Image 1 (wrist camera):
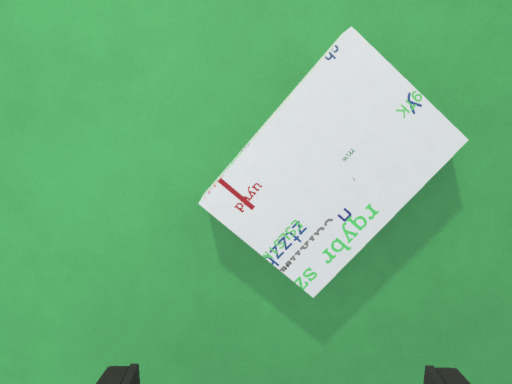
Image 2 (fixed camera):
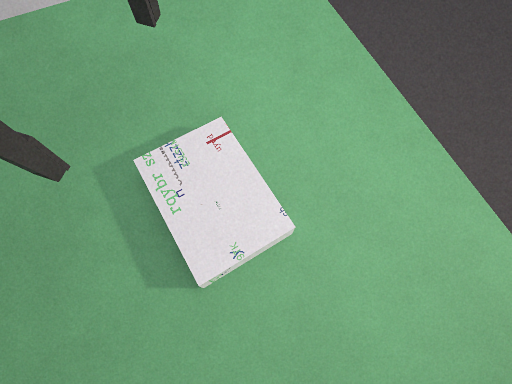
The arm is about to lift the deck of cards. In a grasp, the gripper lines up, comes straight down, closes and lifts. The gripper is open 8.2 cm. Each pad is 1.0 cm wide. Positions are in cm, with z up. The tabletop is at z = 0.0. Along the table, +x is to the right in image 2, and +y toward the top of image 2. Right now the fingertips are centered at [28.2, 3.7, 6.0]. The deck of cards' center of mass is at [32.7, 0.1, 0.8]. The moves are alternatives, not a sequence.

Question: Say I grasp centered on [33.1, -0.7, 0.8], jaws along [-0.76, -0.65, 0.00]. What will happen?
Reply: It's held firmly, and lifts cleanly.

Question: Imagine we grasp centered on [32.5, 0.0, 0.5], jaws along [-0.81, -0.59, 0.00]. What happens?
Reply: It's held firmly, and lifts cleanly.

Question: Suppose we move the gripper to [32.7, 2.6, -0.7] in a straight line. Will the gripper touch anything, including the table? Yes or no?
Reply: Yes
